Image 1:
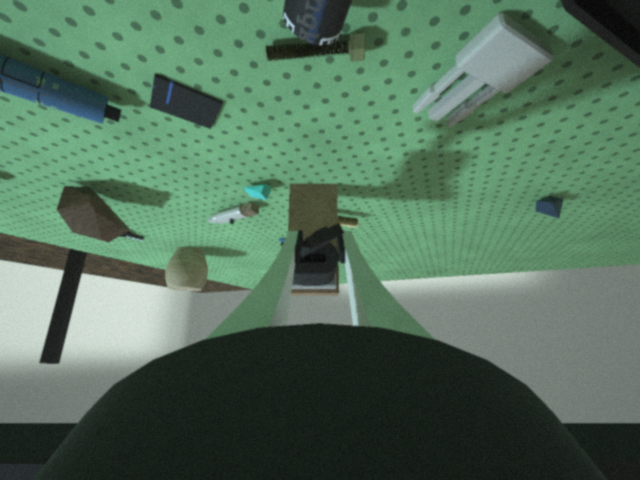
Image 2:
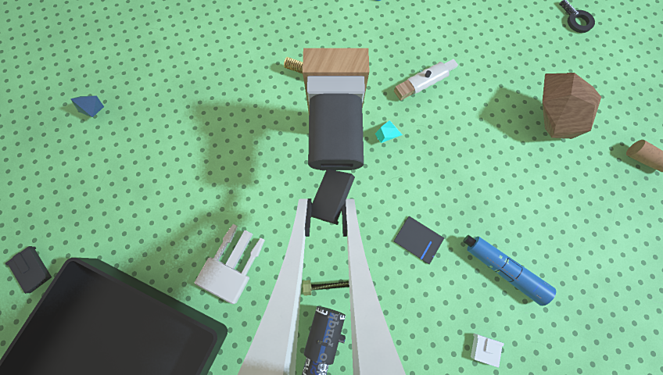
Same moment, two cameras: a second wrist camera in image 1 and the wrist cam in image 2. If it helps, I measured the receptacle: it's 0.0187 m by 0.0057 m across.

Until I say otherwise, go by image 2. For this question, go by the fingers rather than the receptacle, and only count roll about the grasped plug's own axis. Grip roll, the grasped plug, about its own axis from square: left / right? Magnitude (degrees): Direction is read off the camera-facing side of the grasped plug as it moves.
left, 29 deg

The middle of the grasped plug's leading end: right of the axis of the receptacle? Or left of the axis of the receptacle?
right

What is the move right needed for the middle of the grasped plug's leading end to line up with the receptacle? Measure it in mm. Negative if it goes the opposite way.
-2.2

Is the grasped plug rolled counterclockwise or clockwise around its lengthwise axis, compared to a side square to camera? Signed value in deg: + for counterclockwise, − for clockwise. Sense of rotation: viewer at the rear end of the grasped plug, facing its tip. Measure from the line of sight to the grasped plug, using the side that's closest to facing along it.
34

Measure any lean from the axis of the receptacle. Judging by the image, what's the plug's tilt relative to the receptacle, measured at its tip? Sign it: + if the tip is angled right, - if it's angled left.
22°

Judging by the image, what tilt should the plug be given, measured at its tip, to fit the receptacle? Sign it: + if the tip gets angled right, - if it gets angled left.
-22°

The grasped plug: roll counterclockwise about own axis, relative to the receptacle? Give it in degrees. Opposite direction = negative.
29

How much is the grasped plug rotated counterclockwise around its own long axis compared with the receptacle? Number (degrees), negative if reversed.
29

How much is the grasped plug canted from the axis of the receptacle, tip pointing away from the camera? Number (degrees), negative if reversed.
1
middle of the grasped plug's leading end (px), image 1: (305, 250)
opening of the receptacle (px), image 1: (309, 257)
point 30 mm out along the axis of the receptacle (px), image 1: (307, 241)
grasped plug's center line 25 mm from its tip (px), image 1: (322, 237)
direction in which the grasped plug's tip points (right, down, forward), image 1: [-0.37, 0.28, 0.88]
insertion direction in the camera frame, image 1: [0.00, 0.30, 0.95]
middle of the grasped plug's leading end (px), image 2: (340, 172)
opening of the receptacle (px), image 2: (337, 165)
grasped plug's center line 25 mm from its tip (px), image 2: (324, 211)
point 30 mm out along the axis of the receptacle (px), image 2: (337, 216)
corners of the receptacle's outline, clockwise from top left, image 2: (320, 163), (353, 163), (352, 166), (321, 166)
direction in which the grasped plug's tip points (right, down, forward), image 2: [0.37, -0.90, 0.24]
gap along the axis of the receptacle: 3.6 mm
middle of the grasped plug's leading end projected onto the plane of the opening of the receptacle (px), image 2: (340, 166)
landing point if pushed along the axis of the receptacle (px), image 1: (305, 252)
